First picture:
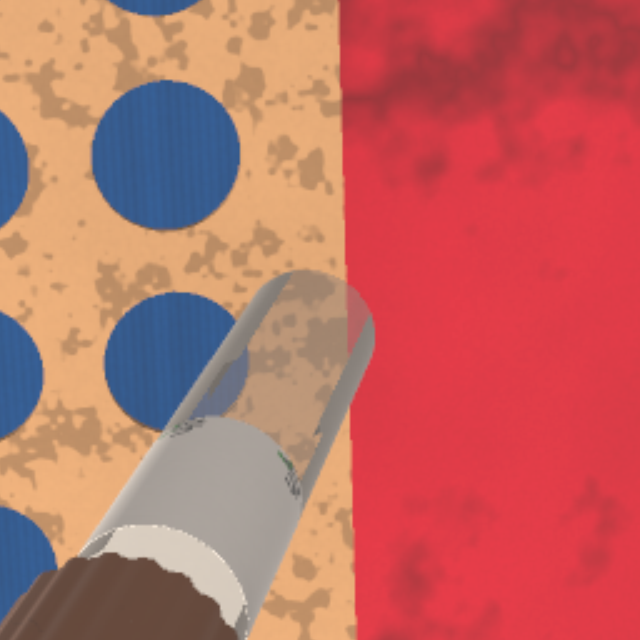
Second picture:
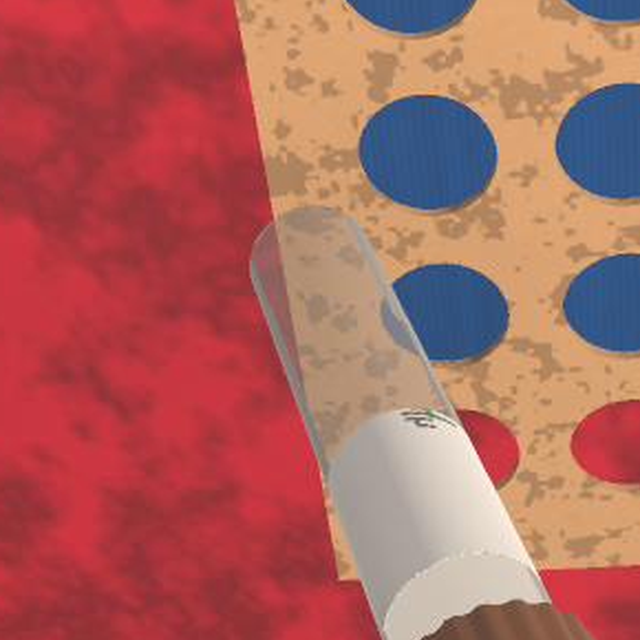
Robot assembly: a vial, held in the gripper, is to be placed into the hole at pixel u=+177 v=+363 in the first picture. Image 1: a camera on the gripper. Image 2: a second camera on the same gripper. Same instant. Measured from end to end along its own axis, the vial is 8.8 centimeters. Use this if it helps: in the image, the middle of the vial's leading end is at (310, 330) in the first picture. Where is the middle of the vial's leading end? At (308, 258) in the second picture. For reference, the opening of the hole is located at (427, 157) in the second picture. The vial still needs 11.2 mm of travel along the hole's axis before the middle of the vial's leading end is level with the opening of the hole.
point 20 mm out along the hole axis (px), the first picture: (187, 408)
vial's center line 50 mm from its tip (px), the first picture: (200, 528)
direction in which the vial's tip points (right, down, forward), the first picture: [0.26, -0.35, 0.90]
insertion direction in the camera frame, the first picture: [-0.01, -0.25, 0.97]
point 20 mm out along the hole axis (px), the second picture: (422, 257)
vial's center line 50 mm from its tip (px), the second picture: (420, 515)
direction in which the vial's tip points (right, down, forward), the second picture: [-0.30, -0.54, 0.79]
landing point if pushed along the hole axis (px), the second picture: (316, 202)
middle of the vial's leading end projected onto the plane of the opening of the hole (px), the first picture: (298, 309)
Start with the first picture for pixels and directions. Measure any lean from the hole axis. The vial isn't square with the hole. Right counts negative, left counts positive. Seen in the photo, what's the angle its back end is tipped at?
16°
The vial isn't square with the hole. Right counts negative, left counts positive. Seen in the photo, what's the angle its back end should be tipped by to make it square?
-16°
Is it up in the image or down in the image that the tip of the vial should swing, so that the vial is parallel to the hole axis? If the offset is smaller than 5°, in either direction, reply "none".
down
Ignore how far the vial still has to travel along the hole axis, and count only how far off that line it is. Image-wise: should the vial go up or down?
Down
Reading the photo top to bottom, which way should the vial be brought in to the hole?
Toward the bottom
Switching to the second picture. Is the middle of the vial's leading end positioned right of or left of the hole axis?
left
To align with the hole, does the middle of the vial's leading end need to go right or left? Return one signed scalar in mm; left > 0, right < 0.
-11.9
